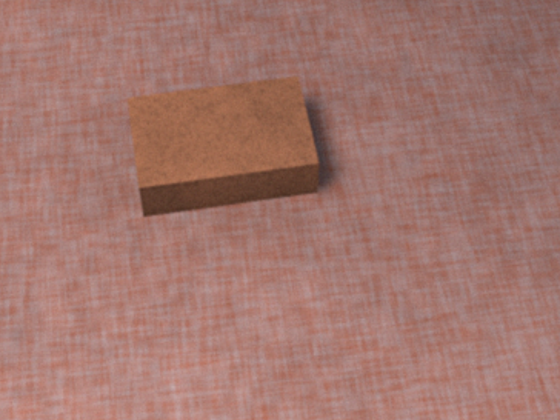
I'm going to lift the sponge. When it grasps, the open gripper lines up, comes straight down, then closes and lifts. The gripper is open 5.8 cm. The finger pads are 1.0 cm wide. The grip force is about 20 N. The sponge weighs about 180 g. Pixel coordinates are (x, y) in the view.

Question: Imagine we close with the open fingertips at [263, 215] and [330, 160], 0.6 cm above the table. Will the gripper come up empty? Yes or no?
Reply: Yes
